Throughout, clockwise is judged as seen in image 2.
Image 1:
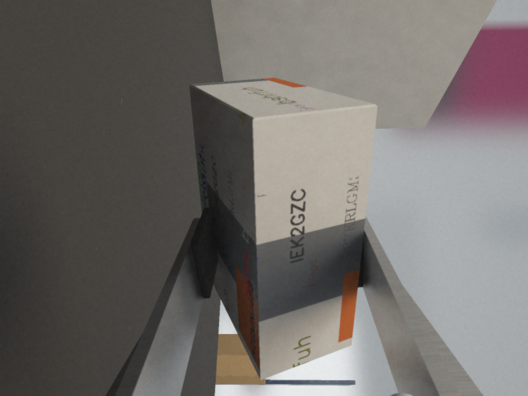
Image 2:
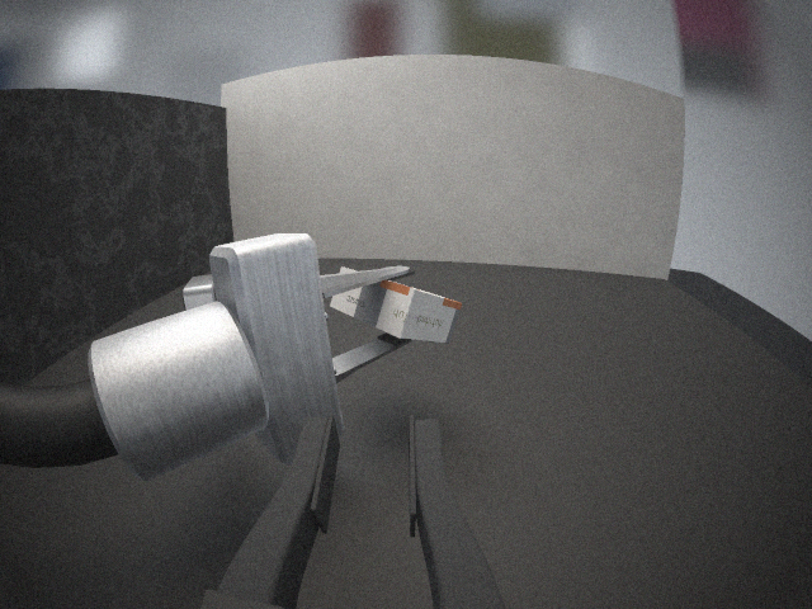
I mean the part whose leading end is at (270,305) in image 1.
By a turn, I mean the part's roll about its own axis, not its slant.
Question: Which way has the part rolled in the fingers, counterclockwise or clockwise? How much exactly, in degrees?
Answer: Clockwise, 24°
